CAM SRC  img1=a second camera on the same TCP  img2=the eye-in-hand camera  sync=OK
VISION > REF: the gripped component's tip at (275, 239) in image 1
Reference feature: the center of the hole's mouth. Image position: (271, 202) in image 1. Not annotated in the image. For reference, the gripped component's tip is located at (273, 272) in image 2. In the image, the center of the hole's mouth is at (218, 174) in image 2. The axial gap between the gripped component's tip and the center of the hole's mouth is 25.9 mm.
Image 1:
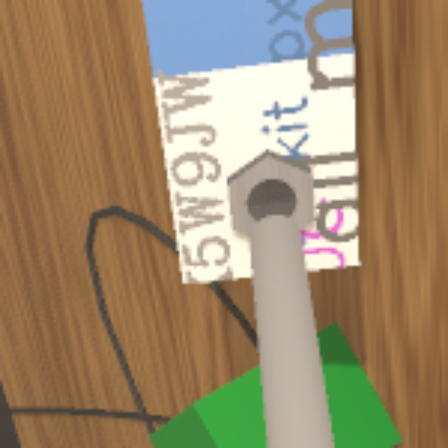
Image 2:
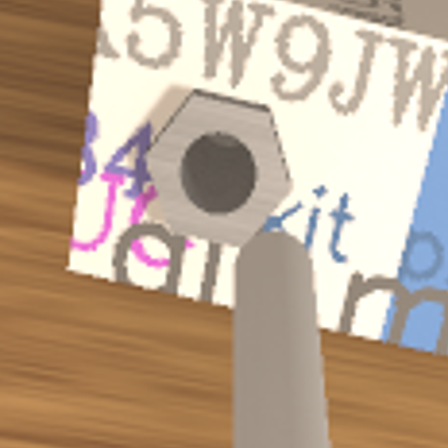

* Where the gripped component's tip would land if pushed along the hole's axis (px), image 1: (269, 163)
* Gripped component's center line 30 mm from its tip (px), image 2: (279, 405)

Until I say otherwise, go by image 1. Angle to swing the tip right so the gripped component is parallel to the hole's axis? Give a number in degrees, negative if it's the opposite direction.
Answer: 1

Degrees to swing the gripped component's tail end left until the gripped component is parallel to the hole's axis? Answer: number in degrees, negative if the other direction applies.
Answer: 1

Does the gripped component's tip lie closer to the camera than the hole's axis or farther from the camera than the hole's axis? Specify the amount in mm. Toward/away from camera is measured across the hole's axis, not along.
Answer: Closer, 7 mm

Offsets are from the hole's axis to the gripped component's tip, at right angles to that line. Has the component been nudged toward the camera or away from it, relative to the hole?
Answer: Toward it
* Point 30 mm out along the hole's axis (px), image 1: (278, 294)
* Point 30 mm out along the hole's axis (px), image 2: (202, 269)
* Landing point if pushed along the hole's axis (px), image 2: (280, 190)

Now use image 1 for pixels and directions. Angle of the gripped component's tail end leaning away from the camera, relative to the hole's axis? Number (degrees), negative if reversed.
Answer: -3

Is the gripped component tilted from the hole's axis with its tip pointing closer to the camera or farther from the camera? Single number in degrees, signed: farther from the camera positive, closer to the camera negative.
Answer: 3
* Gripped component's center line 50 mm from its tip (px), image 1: (297, 418)

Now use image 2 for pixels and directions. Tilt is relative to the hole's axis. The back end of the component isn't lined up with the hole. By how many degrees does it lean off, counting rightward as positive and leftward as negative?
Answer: +3°

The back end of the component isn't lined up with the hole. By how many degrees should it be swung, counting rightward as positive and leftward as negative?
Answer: -3°
